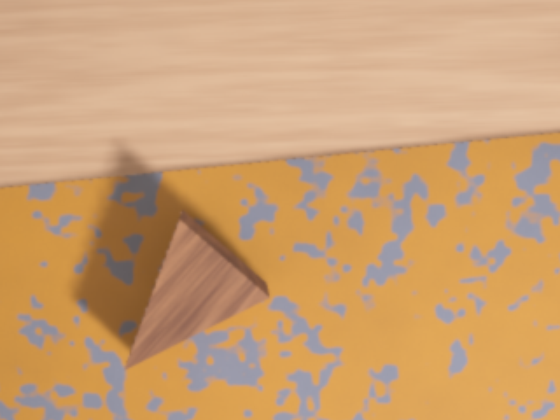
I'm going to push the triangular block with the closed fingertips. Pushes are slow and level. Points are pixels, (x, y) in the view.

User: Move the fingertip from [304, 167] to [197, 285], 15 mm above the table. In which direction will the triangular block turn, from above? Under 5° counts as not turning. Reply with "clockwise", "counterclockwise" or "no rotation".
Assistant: no rotation
